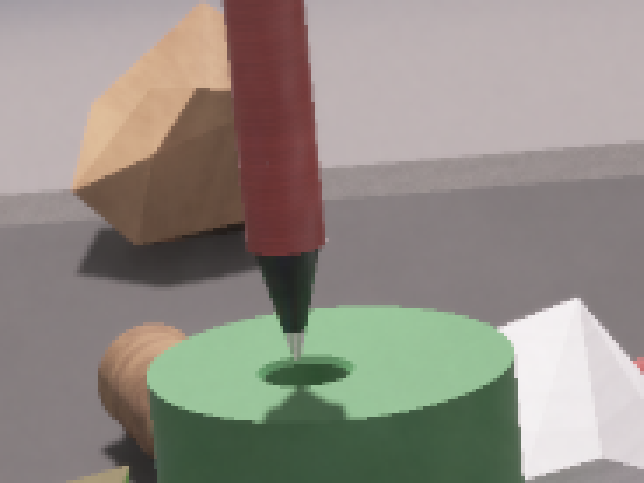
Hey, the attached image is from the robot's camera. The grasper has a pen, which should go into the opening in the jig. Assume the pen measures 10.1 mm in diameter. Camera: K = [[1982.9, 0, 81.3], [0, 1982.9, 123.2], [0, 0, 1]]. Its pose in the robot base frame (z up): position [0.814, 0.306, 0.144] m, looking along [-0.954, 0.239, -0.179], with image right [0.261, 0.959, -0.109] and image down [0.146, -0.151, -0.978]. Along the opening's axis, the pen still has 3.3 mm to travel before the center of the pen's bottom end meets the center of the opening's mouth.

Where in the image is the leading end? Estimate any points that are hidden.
[297, 357]
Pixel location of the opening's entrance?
[305, 370]
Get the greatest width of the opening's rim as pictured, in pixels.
86 px
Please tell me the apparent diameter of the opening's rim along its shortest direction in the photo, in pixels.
27 px
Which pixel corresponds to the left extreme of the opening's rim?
[263, 374]
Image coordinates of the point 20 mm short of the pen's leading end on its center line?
[282, 206]
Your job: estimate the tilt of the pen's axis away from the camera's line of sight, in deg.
72 degrees
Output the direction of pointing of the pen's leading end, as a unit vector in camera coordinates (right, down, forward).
[0.11, 0.98, 0.19]
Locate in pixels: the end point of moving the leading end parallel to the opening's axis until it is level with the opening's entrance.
[299, 382]
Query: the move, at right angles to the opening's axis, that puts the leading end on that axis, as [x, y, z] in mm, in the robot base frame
[-4.1, 2.5, 0.0]
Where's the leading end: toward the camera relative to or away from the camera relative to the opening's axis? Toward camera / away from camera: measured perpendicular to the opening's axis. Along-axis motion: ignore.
Toward
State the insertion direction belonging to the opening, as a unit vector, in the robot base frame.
[0.00, 0.00, -1.00]
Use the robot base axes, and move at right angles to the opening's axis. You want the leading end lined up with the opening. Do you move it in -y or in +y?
+y
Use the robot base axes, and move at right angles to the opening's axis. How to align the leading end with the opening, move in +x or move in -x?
-x
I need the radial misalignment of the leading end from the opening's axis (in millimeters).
4.8 mm
